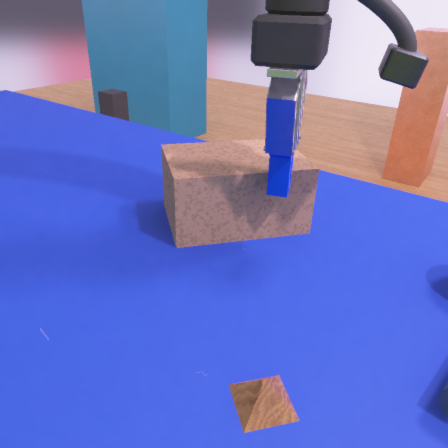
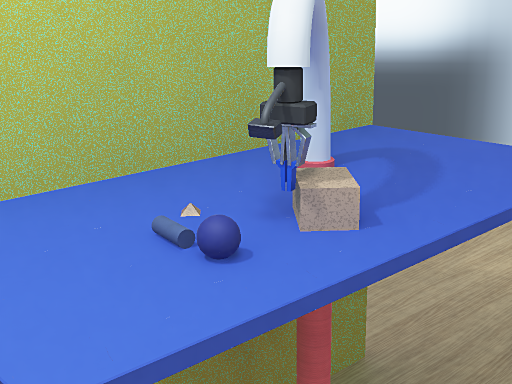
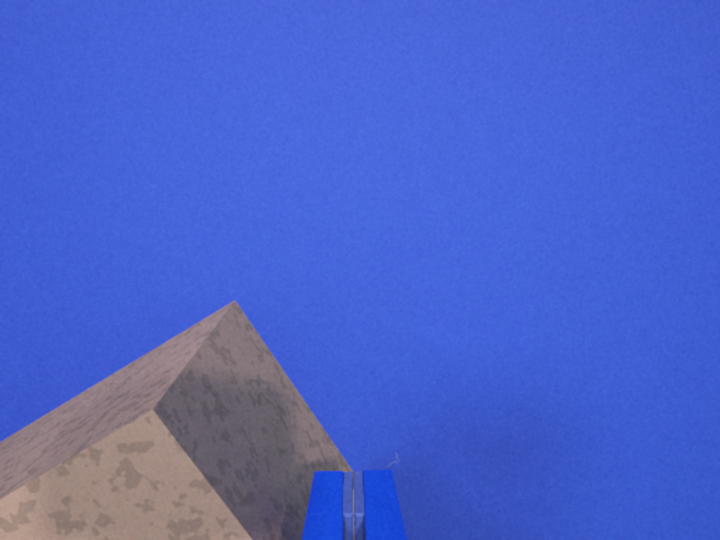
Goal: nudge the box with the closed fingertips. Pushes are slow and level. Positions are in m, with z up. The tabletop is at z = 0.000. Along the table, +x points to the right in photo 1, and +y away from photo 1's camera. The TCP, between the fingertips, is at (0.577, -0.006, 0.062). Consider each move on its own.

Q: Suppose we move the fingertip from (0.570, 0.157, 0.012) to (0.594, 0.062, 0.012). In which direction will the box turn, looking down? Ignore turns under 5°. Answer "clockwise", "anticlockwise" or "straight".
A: clockwise

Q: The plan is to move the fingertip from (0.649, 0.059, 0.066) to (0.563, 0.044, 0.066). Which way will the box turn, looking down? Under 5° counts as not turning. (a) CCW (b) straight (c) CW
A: c

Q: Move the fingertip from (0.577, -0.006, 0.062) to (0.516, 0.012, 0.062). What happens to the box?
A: It slides, and turns clockwise by about 20° (seen from above).

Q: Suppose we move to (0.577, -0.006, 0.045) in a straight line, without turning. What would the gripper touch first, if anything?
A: The box
